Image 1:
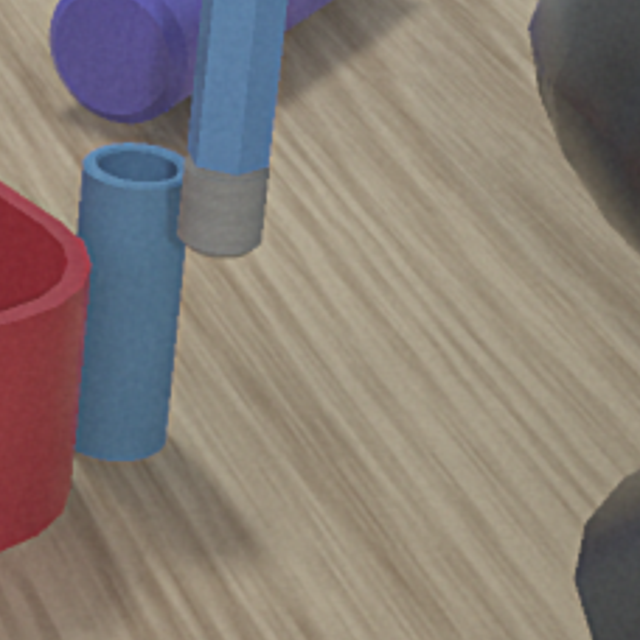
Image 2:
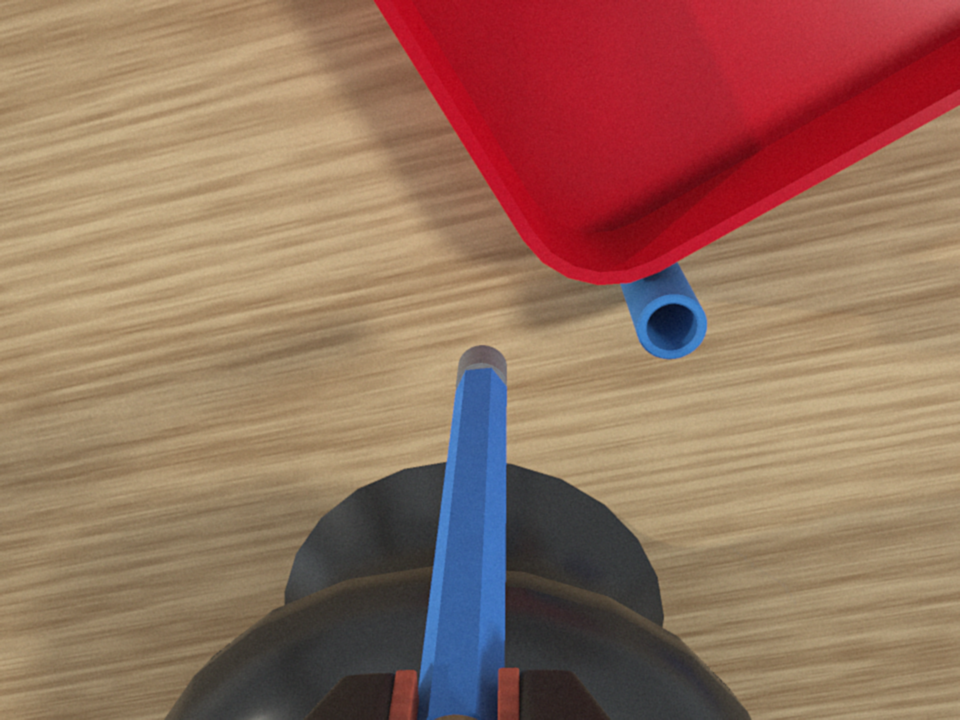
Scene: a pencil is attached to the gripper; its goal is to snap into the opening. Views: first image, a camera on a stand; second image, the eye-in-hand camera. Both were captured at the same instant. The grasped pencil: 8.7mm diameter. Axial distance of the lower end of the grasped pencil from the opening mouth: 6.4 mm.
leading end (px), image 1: [218, 244]
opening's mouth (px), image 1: [138, 164]
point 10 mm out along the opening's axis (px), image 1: [146, 83]
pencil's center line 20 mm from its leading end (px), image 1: [237, 64]
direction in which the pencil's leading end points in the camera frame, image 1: [-0.08, 0.94, 0.34]
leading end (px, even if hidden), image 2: [482, 365]
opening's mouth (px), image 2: [672, 328]
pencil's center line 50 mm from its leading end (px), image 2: [472, 525]
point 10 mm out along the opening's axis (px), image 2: [681, 349]
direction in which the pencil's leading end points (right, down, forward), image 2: [0.03, -0.40, 0.91]
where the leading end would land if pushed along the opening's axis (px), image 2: [483, 351]
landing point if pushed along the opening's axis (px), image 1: [212, 300]
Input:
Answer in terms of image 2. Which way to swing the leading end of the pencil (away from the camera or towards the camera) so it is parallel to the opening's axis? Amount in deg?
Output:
0.0 degrees
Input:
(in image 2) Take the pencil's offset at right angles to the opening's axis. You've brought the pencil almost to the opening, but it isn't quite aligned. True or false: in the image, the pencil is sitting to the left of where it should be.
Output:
True
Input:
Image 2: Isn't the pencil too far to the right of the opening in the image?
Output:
No
